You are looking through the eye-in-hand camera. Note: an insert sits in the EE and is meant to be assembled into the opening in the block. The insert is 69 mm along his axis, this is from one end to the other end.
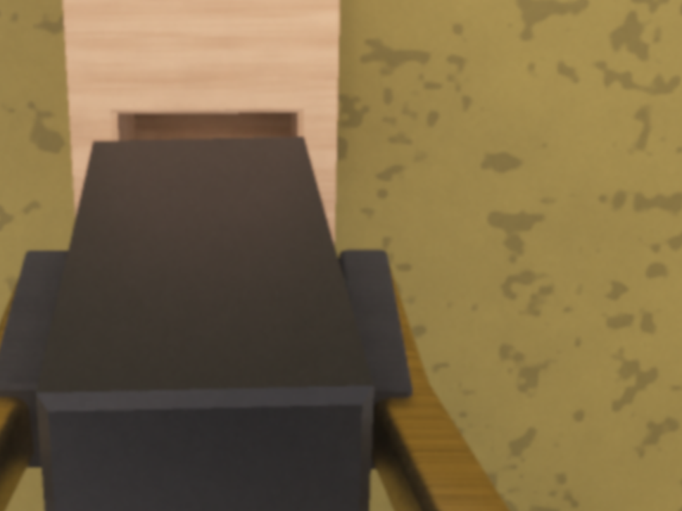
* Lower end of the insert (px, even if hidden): x=199, y=199
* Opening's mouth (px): x=208, y=170
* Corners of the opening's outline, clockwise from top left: x=116, y=115, x=298, y=114, x=297, y=224, x=121, y=224
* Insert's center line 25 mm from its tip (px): x=201, y=275
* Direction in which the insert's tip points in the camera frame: [-0.01, -0.32, 0.95]
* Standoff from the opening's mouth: 29 mm
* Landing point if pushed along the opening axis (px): x=205, y=132
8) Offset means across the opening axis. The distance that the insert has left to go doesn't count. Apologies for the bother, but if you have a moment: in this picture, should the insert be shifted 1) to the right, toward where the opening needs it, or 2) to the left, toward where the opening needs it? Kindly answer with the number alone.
1
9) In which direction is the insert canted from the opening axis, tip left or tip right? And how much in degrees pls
3° left
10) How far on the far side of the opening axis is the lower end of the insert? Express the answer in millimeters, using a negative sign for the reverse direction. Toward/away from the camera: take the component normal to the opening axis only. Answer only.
-7
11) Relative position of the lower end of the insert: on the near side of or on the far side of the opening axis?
Near side
